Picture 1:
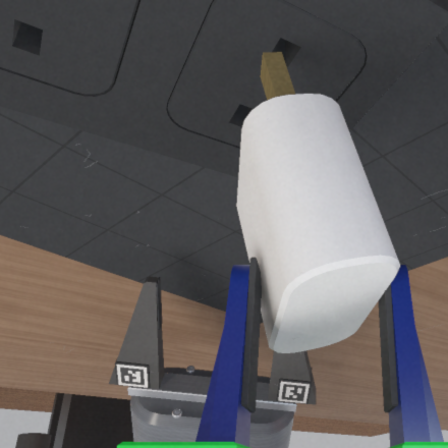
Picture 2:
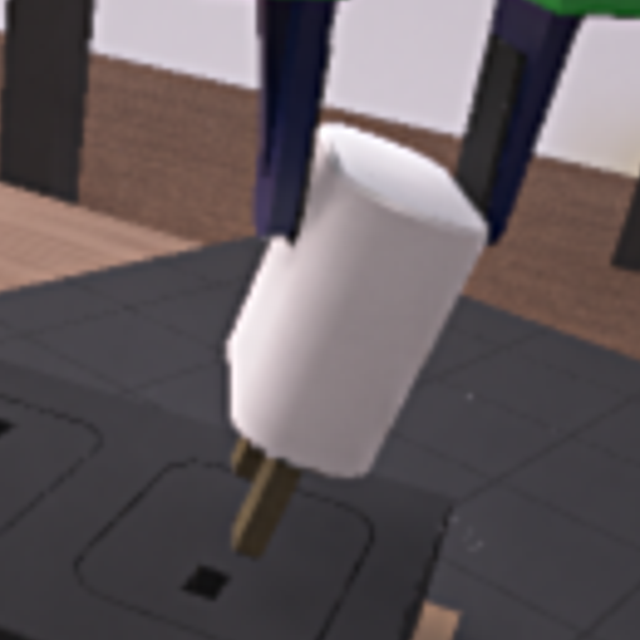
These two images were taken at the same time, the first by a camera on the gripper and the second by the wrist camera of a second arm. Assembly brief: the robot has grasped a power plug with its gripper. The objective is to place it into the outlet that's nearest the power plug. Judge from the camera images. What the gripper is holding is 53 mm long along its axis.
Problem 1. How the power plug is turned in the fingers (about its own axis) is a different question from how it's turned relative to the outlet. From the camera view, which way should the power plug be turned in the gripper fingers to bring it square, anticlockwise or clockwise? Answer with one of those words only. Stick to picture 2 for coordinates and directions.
anticlockwise

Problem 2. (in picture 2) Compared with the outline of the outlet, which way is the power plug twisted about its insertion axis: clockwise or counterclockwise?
It's twisted counterclockwise.

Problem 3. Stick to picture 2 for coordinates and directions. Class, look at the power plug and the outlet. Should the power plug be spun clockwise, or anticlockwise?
clockwise

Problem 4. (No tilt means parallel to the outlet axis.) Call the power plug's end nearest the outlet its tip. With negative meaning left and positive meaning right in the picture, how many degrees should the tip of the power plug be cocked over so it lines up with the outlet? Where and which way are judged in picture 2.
13°

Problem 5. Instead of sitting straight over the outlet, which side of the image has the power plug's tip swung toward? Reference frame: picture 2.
Left

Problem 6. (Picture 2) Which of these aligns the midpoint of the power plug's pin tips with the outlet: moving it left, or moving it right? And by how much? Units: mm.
0.5 mm left

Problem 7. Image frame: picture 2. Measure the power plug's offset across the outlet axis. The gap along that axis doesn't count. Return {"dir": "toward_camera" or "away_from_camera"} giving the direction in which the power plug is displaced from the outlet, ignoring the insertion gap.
{"dir": "away_from_camera"}

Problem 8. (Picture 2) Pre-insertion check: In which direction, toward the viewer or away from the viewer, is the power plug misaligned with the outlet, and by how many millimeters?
Away from the viewer, 1.9 mm
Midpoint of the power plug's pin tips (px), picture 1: [265, 101]
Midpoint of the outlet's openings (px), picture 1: [262, 87]
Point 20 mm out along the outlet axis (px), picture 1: [261, 153]
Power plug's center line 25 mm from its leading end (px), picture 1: [291, 189]
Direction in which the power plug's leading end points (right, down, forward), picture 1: [-0.26, -0.86, 0.44]
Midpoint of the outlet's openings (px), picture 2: [233, 546]
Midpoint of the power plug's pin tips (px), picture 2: [244, 505]
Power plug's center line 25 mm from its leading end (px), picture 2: [311, 362]
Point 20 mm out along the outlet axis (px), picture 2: [254, 430]
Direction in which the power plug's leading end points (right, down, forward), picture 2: [-0.33, 0.83, 0.45]
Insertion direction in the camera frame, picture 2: [-0.12, 0.88, 0.47]
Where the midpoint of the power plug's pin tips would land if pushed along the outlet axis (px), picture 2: [237, 540]
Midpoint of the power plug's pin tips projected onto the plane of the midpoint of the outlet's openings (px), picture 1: [265, 82]

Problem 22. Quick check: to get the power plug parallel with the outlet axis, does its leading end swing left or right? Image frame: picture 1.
Right

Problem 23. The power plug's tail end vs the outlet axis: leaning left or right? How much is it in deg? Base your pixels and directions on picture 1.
13° right
